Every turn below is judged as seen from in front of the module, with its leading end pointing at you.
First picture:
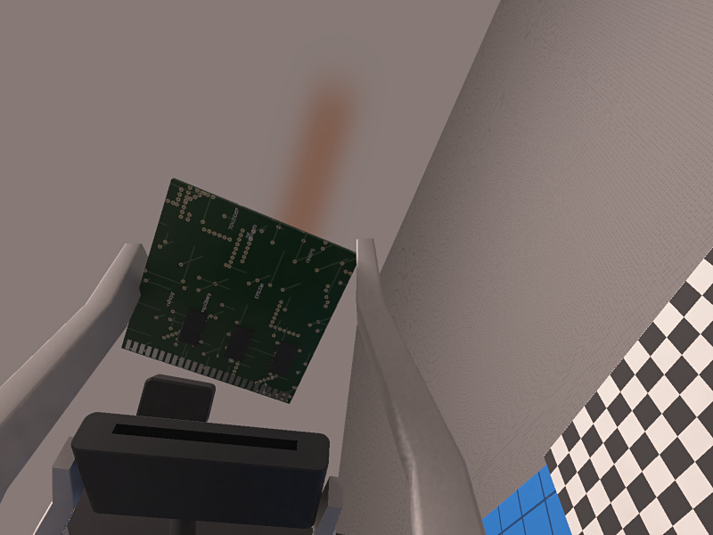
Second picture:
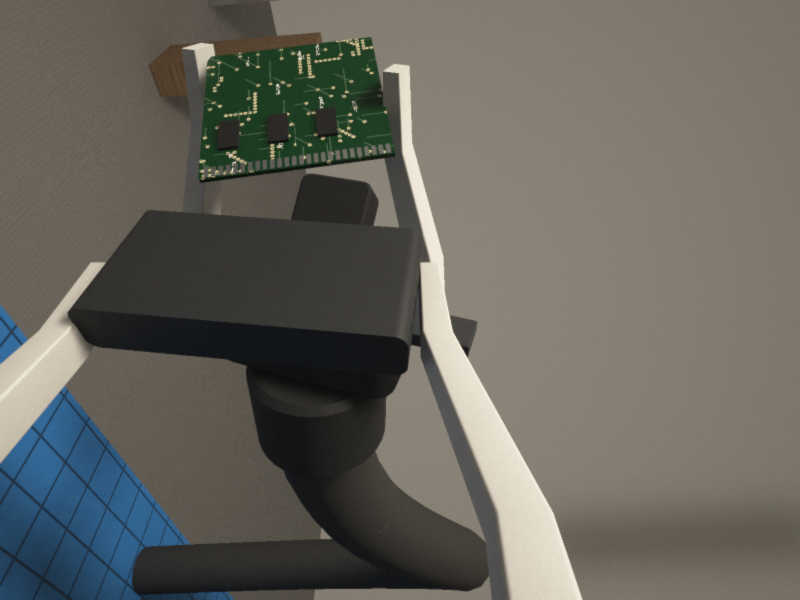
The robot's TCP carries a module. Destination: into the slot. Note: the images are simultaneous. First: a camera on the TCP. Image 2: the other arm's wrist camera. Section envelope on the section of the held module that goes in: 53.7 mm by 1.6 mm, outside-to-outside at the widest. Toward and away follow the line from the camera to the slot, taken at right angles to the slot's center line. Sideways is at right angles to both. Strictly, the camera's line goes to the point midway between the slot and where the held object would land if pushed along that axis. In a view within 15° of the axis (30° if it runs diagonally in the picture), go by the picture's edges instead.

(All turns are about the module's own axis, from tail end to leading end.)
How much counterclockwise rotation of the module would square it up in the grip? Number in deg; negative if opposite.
3

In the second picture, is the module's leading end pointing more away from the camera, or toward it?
toward
